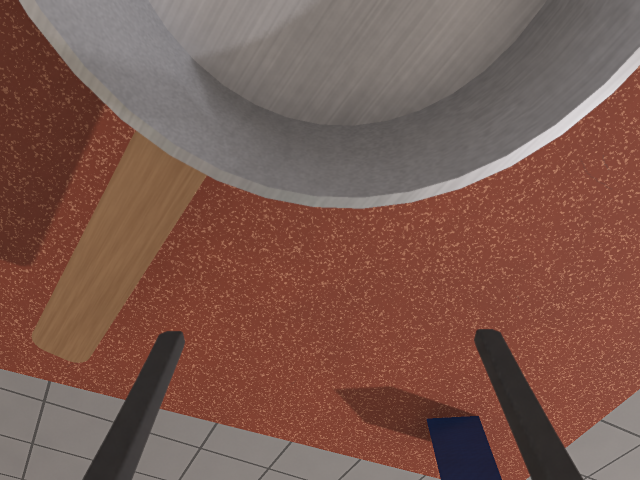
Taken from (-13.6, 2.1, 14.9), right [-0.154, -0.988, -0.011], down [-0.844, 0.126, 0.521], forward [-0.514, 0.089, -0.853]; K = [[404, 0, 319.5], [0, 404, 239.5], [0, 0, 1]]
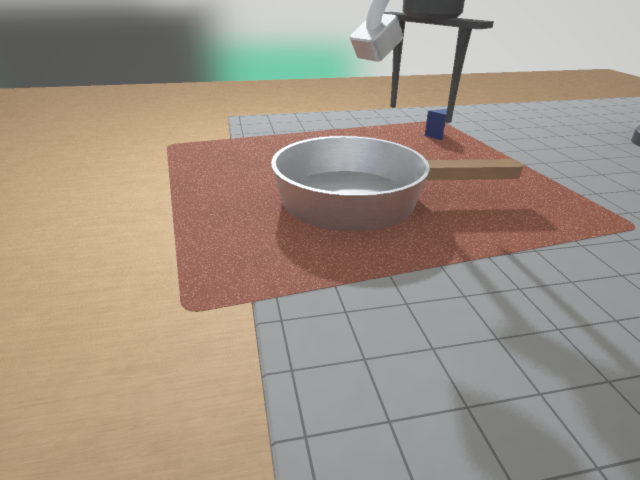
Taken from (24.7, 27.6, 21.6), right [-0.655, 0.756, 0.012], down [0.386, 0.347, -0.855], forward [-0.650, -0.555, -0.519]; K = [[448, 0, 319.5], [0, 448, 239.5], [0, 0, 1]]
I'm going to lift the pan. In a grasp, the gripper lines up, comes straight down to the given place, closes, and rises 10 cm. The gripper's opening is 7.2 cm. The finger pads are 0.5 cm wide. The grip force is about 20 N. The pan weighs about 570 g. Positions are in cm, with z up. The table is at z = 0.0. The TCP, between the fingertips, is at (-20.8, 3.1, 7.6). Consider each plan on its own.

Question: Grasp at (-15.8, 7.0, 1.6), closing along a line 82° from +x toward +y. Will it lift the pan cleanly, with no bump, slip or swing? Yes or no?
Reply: No

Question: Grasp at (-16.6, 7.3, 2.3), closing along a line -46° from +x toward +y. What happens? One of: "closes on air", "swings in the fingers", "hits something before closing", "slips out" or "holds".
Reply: hits something before closing

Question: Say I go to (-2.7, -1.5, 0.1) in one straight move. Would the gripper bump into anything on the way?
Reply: Yes.
